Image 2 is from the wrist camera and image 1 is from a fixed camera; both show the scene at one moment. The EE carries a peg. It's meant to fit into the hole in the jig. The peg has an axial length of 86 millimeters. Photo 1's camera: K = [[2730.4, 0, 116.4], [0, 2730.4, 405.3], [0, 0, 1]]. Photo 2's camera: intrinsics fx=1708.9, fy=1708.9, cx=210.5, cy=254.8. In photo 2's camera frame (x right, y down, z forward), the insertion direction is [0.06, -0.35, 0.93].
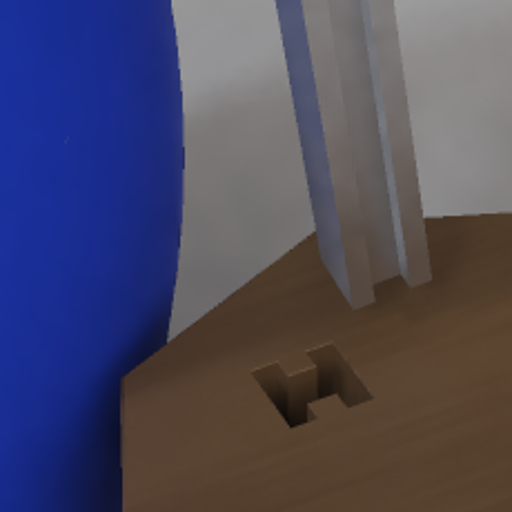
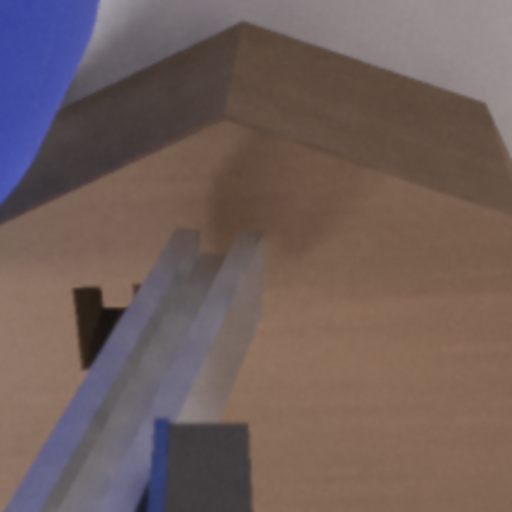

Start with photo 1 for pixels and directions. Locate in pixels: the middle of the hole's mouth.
x=312, y=384
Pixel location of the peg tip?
x=375, y=269
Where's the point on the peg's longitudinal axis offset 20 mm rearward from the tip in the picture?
x=355, y=142
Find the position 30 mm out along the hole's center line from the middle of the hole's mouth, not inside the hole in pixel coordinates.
x=307, y=184
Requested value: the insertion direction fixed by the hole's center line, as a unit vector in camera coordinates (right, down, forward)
[0.07, 0.72, 0.69]
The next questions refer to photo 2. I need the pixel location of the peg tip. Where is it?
x=219, y=271
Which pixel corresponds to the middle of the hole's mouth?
x=121, y=327
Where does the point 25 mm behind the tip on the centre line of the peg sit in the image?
x=176, y=358
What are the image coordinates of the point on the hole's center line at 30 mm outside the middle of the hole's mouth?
x=89, y=439
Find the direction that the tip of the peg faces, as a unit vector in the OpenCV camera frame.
[0.18, -0.34, 0.92]
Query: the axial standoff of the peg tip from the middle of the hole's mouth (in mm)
5.8
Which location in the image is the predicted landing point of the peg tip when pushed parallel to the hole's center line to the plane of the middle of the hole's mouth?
x=222, y=254
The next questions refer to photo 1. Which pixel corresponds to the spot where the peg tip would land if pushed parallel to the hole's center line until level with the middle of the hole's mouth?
x=376, y=305
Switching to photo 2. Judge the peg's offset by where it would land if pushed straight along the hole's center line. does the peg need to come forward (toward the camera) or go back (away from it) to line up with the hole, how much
back, 12.0 mm
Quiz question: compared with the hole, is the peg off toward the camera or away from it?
Toward it
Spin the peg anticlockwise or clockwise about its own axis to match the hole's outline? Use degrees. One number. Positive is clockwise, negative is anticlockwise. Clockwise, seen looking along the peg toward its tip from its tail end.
-4
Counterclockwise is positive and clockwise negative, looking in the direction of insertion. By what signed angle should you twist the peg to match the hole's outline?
+4°
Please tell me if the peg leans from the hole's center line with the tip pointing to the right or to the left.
right
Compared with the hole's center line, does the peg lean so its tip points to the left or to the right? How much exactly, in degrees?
7° right
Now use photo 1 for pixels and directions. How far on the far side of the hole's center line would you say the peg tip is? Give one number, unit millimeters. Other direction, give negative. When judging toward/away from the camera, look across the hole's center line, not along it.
13.5
